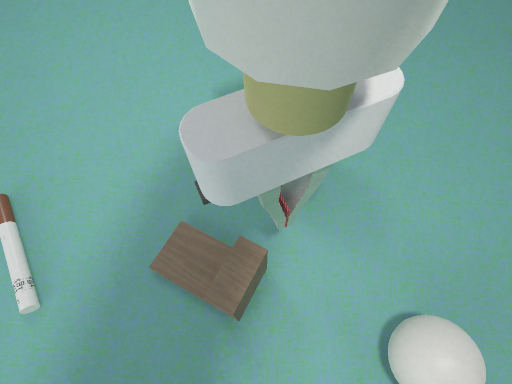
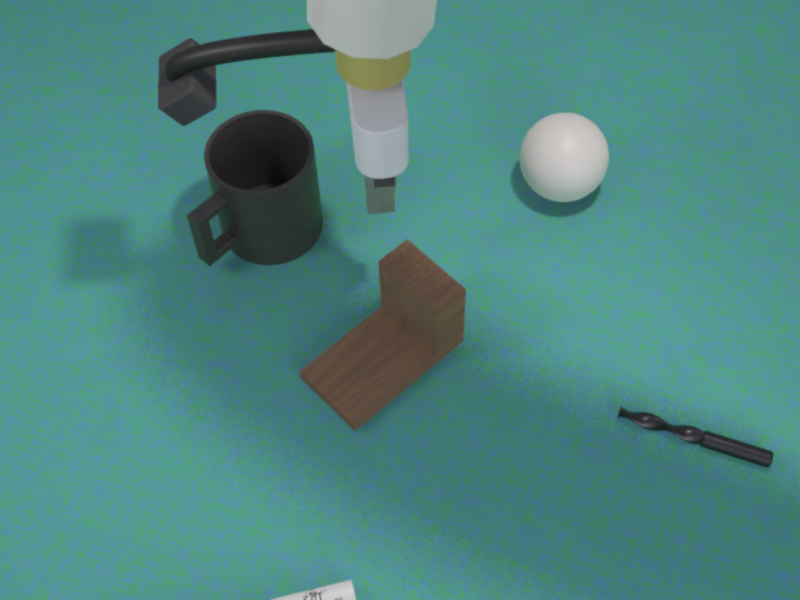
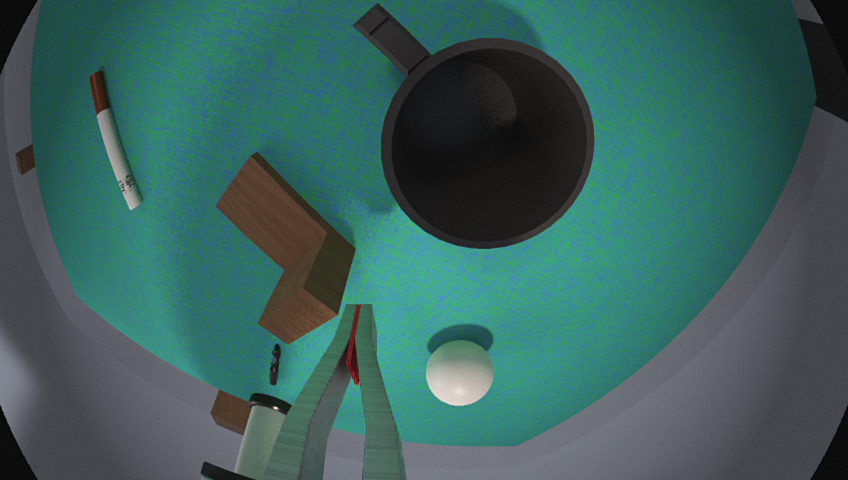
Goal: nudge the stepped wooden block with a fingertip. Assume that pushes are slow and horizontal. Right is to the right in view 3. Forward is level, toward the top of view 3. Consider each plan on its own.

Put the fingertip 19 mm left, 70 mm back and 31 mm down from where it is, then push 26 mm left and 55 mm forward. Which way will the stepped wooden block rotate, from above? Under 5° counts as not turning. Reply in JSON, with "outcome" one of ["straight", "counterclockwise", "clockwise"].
{"outcome": "counterclockwise"}

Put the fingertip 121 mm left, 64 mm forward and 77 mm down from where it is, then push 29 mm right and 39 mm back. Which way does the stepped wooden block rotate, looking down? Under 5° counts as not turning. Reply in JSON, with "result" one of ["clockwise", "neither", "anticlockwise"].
{"result": "neither"}
